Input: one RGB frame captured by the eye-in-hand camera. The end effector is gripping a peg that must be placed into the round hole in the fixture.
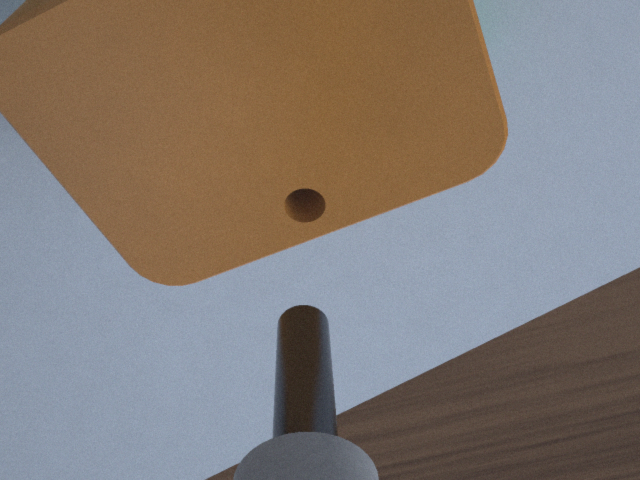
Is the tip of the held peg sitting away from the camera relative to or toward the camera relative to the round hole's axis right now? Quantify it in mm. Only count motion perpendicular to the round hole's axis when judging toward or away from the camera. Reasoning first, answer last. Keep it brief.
Tip at (303, 326), round hole at (304, 205)
Gap along the axis ≈ 38.8 mm
Pushed straight in, it lands at (300, 200)
Its miss has a component of 5.8 px toward the camera
Scale that way ≈ 3.69 px/mm
Offset = 5.8 / 3.69 = 1.6 mm
Answer: 1.6 mm toward
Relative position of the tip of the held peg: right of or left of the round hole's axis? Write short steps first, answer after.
Tip at (303, 326), round hole at (304, 205)
Gap along the axis ≈ 38.8 mm
Pushed straight in, it lands at (300, 200)
Its miss has a component of 4.2 px left
Scale that way ≈ 4.48 px/mm
Offset = 4.2 / 4.48 = 0.9 mm
Answer: Left
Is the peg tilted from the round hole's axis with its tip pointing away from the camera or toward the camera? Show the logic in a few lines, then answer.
If it were straight, the peg would be seen about 46° from end-on
It's seen about 35° from end-on
Its rear end leans 46 - 35 = 11° toward the camera, so its tip points away from the camera
Answer: Away
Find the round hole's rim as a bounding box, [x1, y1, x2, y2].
[284, 188, 325, 222]
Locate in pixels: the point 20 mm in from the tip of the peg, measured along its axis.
(304, 406)
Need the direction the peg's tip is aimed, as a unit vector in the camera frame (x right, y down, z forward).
[-0.03, -0.46, 0.89]
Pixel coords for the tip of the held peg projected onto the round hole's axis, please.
(308, 332)
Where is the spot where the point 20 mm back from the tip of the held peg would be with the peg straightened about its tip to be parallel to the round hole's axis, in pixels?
(305, 423)
